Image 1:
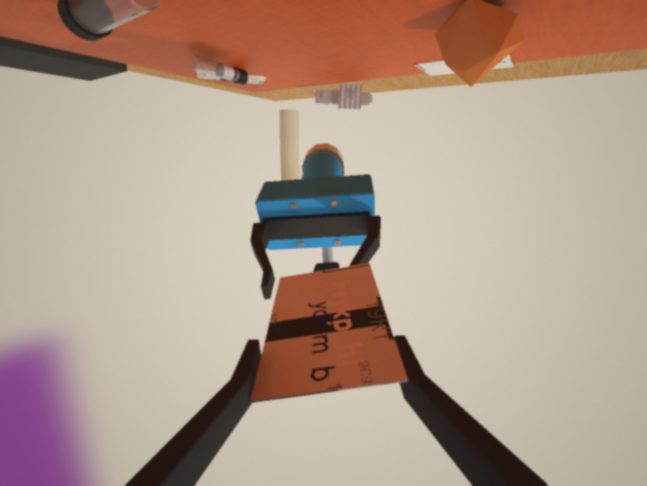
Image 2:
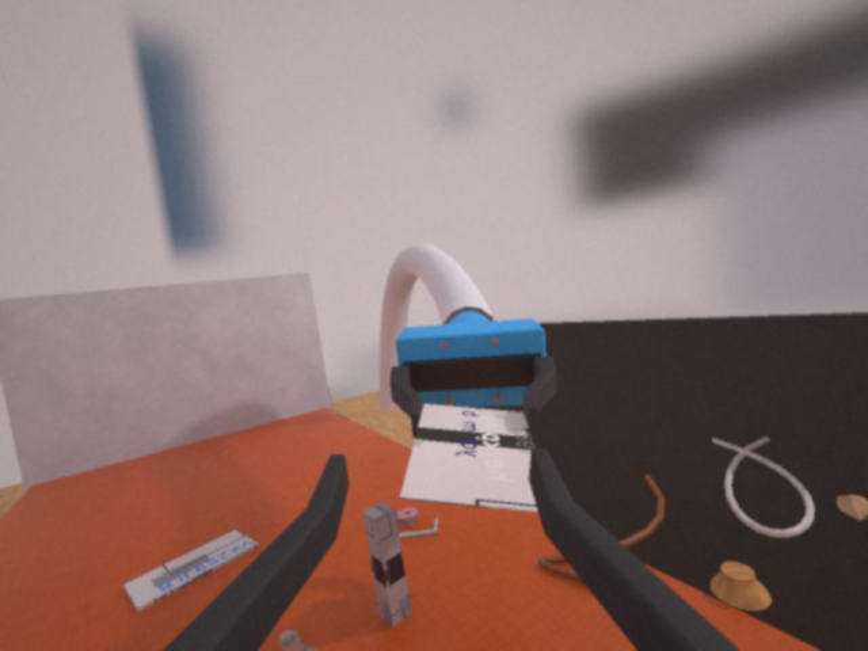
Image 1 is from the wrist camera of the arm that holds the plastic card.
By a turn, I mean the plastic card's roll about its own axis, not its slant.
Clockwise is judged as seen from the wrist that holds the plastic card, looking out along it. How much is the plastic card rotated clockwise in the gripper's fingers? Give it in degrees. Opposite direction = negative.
-9

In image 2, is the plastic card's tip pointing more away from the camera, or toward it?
Toward
